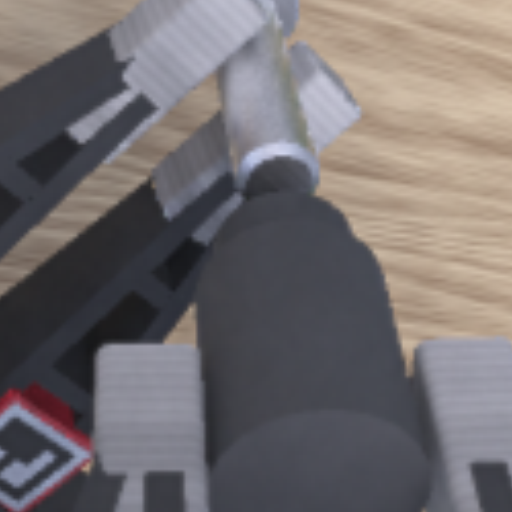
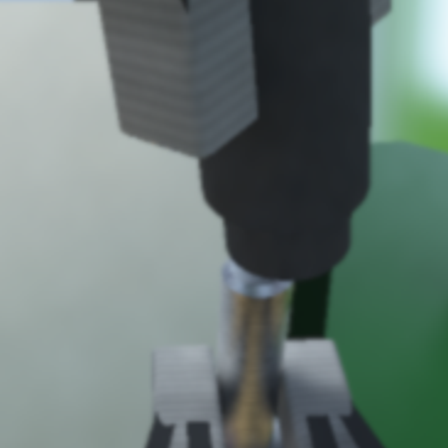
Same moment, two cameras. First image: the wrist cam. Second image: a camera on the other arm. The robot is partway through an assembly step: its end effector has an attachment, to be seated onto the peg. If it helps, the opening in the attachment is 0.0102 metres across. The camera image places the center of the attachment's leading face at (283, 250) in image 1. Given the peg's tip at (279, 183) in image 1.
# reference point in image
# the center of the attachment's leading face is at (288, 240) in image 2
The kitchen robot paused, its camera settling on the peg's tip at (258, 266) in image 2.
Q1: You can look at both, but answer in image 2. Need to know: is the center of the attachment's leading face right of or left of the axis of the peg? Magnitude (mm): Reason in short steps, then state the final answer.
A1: Leading end at (288, 240), peg at (258, 266)
Gap along the axis ≈ 6.7 mm
Pushed straight on, it lands at (284, 280)
Its miss has a component of 27.2 px right
Scale that way ≈ 7.47 px/mm
Offset = 27.2 / 7.47 = 3.6 mm
Final answer: Right, 3.6 mm

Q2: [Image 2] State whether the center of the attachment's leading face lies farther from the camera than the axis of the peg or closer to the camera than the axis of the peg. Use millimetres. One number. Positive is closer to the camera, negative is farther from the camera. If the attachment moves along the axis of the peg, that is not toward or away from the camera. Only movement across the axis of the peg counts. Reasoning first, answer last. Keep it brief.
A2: Image 2: leading end at (288, 240), peg at (258, 266)
Image 1: leading end at (283, 250), peg at (279, 183)
Let g be the gap along the axis, d the offset away from image 2's camera, and s the offset to the right in image 2
s ≈ 3.6 mm
In image 2 it looks 3.5 mm out along the axis: 0.76 g + 0.65 d - 0.01 s = 3.5
In image 1 it looks -1.2 mm across the axis (right is positive): 0.95 d + 0.3 s = -1.2
Solving: g = 6.7 mm, d = -2.4 mm
Final answer: 2.4

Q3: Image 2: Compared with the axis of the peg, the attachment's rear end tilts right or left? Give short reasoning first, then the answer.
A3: Leading end at (288, 240)
30 mm back along its center line: (276, 21)
If it were straight, that would be at (307, 22)
The difference has a component of 30.4 px left
At about 9.27 px/mm, that's 30.4 / 9.27 = 3.3 mm
Its rear end leans asin(3.3 / 30) = 6° that way, so its leading end points right
Final answer: Left
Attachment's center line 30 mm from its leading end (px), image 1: (309, 429)
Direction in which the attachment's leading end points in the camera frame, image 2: [0.14, 0.82, 0.56]
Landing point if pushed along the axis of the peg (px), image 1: (275, 213)
